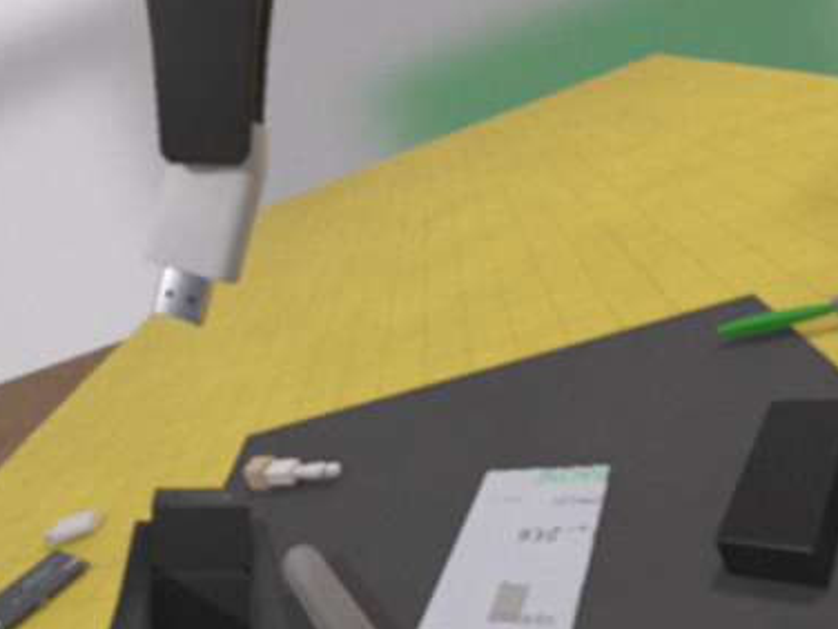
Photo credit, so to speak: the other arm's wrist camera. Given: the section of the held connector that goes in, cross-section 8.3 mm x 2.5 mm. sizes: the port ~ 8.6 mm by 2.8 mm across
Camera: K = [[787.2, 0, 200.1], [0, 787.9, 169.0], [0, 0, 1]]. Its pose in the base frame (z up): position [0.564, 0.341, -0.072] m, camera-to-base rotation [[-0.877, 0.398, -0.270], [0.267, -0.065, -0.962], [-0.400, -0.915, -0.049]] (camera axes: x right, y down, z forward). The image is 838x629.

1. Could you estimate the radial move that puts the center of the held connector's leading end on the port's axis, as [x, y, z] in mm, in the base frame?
[-3.0, 0.9, -1.3]
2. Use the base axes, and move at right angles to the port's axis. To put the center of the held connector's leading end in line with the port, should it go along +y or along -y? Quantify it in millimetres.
0.9 mm +y
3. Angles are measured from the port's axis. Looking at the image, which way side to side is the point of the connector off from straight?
Left
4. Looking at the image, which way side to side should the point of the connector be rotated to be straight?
Right
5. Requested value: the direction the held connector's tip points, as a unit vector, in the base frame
[0.64, -0.03, -0.77]
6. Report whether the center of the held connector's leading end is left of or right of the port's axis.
left
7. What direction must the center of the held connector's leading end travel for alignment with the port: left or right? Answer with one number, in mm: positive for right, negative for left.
3.4
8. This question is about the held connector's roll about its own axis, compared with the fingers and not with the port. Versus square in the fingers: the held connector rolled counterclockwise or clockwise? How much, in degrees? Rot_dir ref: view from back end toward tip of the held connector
12° clockwise
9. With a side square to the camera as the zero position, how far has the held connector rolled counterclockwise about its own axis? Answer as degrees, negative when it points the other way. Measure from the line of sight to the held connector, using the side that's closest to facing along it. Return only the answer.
-22
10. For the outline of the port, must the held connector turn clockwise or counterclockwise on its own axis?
counterclockwise
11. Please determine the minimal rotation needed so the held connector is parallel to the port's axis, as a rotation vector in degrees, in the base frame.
[2, 15, 1]
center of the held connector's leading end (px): (177, 319)
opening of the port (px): (200, 496)
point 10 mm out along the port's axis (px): (200, 424)
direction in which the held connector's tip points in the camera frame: [-0.26, 0.96, -0.10]
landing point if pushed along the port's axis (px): (176, 496)
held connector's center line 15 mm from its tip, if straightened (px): (177, 215)
